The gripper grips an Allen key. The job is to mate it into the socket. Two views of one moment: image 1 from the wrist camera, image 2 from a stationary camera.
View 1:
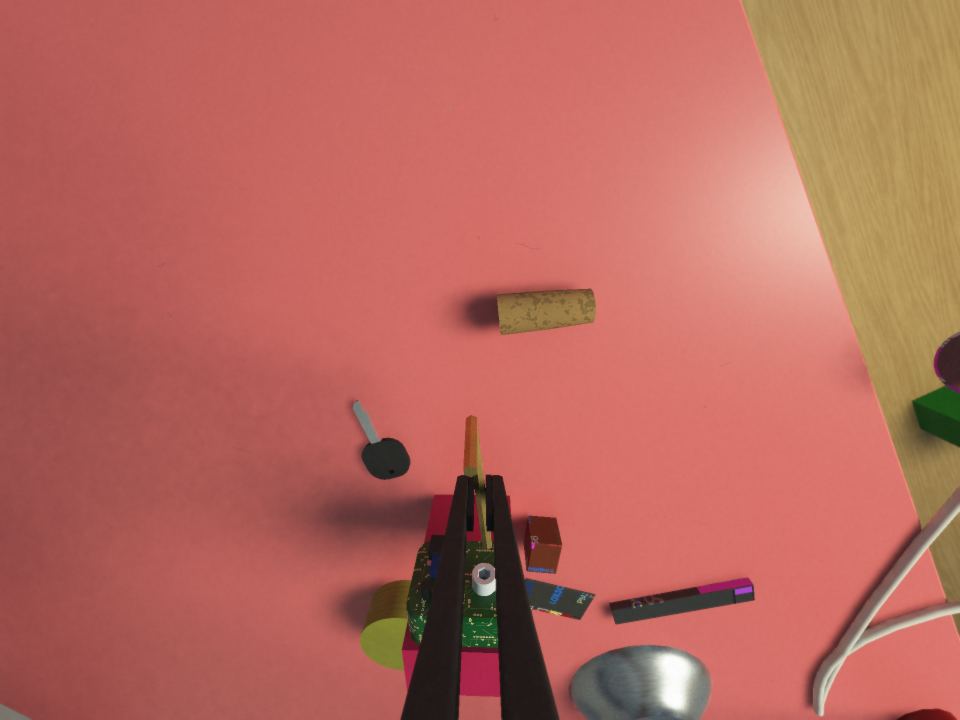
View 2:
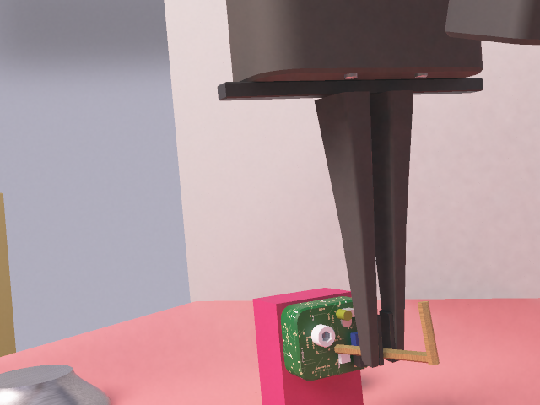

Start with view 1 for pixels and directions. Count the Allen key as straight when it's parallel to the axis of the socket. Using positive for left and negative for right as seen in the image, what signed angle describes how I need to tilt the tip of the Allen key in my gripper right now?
5°
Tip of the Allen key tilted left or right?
Right
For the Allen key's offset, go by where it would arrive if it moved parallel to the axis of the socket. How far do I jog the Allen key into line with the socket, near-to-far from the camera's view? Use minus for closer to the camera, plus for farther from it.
-3.9 mm
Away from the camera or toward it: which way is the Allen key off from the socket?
away
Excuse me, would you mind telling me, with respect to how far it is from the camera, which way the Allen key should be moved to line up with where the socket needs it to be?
Nearer the camera
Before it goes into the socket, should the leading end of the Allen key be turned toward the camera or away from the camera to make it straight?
toward
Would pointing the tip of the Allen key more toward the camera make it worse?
No
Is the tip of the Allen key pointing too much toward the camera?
No
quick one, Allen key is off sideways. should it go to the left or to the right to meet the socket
to the left
